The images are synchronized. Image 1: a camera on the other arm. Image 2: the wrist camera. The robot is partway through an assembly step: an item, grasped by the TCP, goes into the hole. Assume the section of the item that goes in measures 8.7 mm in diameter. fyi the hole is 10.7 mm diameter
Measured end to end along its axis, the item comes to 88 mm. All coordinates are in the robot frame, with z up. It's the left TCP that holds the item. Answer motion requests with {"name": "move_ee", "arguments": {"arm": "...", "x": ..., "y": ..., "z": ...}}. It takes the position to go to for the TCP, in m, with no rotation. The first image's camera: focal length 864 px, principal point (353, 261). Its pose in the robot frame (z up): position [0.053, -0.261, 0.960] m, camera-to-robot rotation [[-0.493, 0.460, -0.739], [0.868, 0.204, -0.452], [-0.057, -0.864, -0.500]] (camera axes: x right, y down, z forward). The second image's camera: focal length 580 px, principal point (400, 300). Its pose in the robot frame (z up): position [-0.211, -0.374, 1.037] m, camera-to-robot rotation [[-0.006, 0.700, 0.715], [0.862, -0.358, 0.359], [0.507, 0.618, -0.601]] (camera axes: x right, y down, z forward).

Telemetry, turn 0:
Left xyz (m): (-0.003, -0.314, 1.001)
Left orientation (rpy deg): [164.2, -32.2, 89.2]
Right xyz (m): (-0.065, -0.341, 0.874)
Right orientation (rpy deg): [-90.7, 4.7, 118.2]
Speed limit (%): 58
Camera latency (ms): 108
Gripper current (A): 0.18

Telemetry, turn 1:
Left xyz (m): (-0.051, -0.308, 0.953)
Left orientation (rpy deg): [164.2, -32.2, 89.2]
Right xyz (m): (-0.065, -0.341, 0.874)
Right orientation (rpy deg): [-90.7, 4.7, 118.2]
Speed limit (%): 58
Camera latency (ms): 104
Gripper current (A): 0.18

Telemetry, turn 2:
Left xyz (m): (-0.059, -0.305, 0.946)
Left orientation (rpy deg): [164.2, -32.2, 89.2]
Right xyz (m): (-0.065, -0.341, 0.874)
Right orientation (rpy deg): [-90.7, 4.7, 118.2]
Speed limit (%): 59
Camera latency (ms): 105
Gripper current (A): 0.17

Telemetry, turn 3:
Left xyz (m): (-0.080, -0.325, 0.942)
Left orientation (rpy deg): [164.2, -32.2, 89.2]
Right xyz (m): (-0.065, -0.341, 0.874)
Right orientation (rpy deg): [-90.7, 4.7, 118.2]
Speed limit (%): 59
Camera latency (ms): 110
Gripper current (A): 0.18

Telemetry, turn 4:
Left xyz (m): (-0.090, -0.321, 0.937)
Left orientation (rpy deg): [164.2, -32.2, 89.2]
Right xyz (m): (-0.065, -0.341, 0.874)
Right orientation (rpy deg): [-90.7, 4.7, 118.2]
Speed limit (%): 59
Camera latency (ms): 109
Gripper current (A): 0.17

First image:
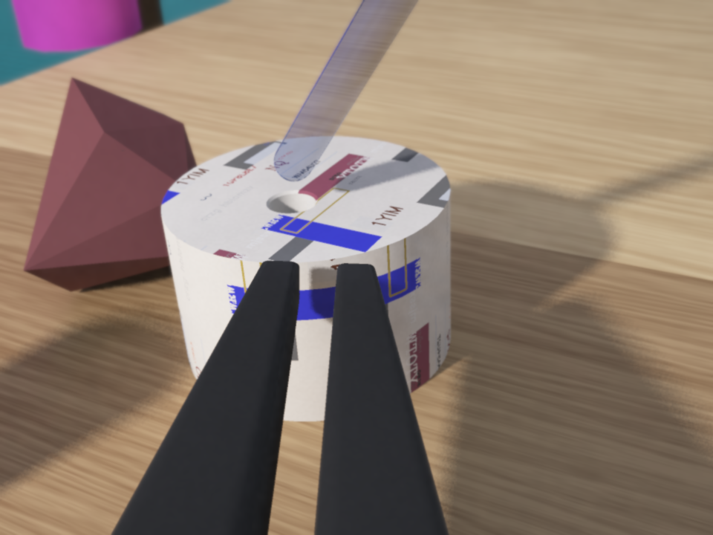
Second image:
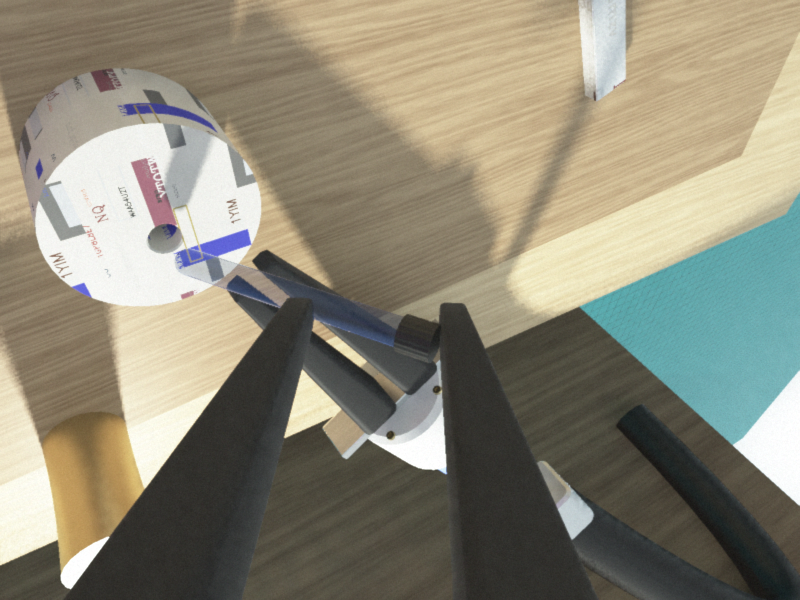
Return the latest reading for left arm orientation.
[164.2, -32.2, 89.2]
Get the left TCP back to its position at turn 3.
{"name": "move_ee", "arguments": {"arm": "left", "x": -0.080, "y": -0.325, "z": 0.942}}
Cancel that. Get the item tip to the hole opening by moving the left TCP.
{"name": "move_ee", "arguments": {"arm": "left", "x": -0.093, "y": -0.322, "z": 0.929}}
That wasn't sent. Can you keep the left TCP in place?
{"name": "move_ee", "arguments": {"arm": "left", "x": -0.090, "y": -0.321, "z": 0.937}}
